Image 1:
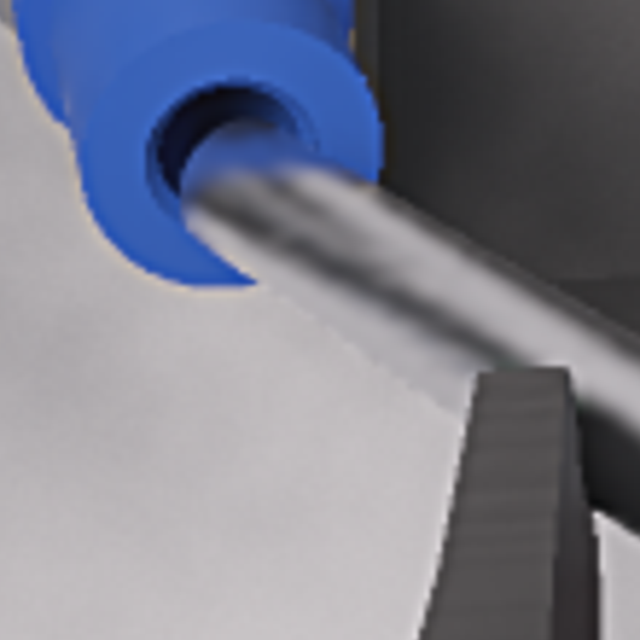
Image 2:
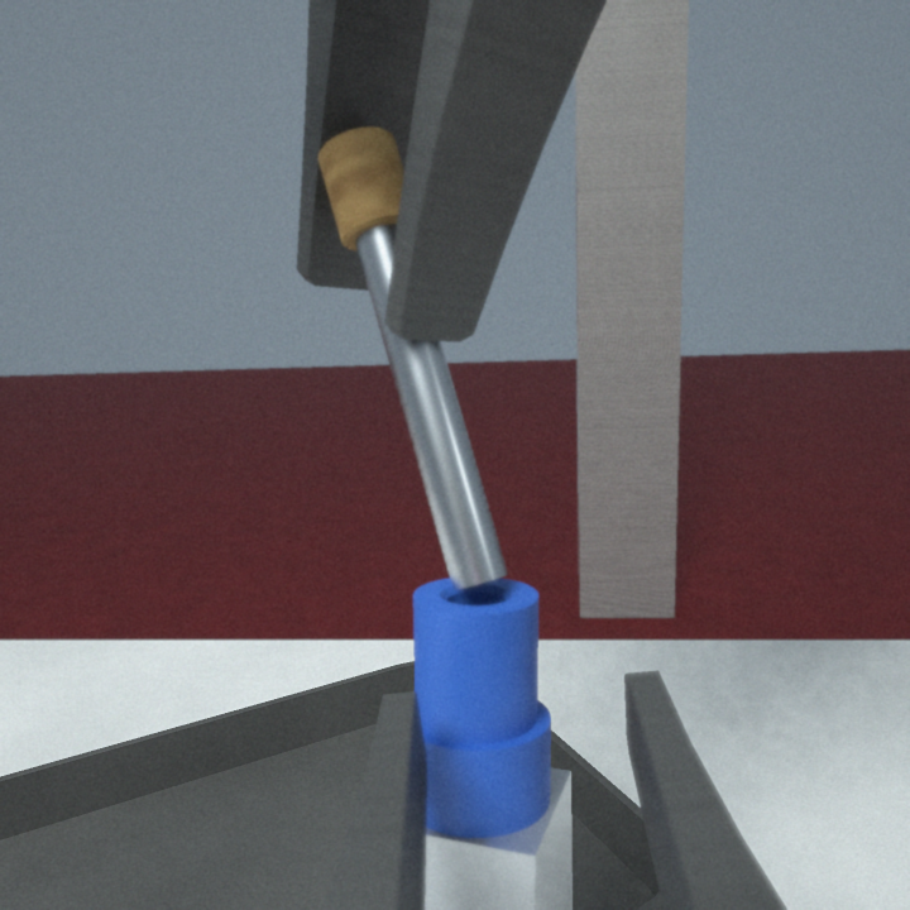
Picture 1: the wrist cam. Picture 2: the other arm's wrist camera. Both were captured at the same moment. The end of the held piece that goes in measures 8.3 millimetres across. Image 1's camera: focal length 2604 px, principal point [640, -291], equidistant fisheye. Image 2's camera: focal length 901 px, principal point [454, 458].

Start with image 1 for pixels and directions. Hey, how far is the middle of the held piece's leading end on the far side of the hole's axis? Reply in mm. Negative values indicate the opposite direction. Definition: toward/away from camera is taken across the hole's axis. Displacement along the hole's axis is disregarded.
1.0

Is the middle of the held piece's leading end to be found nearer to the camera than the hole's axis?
no

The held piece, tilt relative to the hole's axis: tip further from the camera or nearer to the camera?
further

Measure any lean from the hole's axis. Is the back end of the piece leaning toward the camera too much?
Yes

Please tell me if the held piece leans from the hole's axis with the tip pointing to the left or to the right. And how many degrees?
21.2° left

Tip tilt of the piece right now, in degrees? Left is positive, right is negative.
+21.2°
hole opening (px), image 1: [232, 158]
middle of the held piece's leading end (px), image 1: [241, 185]
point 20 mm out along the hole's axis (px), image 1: [294, 339]
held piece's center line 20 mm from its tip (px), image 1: [425, 303]
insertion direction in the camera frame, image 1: [-0.30, -0.33, 0.90]
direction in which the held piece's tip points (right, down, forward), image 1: [-0.61, -0.17, 0.78]
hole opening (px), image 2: [475, 594]
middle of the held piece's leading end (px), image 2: [480, 582]
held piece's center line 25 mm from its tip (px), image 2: [434, 419]
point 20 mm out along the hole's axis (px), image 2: [475, 459]
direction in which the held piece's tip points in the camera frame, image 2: [0.28, 0.96, -0.09]
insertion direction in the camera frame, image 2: [0.01, 0.99, 0.16]
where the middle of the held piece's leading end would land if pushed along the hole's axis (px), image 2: [480, 592]
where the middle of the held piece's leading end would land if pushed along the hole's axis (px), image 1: [236, 172]
